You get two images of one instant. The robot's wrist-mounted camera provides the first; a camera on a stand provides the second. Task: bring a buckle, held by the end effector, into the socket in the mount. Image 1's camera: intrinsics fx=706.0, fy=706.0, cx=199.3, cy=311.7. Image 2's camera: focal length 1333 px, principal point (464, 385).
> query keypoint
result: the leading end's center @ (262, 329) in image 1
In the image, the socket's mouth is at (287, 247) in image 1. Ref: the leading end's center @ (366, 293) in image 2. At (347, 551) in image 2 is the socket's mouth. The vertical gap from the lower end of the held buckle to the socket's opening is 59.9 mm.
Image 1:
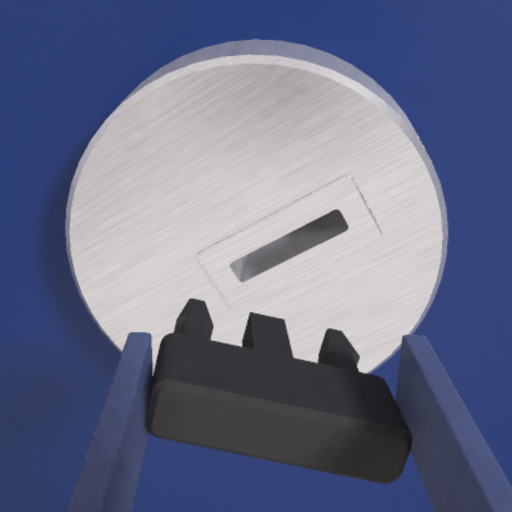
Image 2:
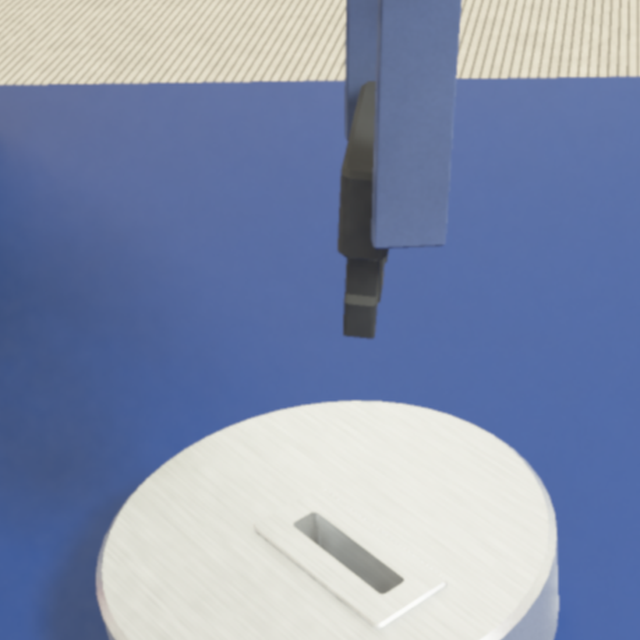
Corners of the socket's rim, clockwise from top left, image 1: (228, 264), (338, 207), (350, 229), (240, 283)
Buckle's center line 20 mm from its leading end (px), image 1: (270, 380)
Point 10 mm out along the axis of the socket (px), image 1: (287, 263)
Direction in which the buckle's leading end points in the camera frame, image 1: [0.02, -0.37, 0.93]
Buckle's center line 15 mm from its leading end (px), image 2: (370, 227)
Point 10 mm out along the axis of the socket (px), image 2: (341, 515)
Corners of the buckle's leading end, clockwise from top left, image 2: (358, 252), (388, 255), (374, 339), (342, 335)
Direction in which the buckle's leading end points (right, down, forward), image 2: [-0.10, 0.78, 0.62]
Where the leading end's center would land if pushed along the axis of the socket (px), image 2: (393, 530)
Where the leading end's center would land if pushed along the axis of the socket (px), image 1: (272, 207)
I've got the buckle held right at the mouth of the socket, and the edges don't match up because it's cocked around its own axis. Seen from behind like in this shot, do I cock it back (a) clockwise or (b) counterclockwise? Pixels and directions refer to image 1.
b
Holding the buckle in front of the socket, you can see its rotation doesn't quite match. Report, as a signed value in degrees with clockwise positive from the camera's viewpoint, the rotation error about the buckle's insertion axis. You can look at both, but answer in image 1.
+44 degrees
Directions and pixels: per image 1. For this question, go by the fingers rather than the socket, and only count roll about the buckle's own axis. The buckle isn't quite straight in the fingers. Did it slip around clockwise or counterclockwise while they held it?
It slipped around clockwise, 13 degrees.
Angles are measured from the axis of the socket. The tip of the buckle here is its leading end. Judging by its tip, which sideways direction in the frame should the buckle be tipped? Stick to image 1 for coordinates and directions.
Right
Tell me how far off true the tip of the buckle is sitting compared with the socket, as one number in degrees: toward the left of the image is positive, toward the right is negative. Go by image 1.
6°
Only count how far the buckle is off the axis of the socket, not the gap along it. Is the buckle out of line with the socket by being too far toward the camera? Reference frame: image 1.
Yes
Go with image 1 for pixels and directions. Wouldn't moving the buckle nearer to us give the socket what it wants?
No
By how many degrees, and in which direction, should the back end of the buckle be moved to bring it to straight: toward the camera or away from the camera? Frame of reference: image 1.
8°, away from the camera
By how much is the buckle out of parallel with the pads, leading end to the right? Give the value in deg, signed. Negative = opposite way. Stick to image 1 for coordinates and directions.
-2
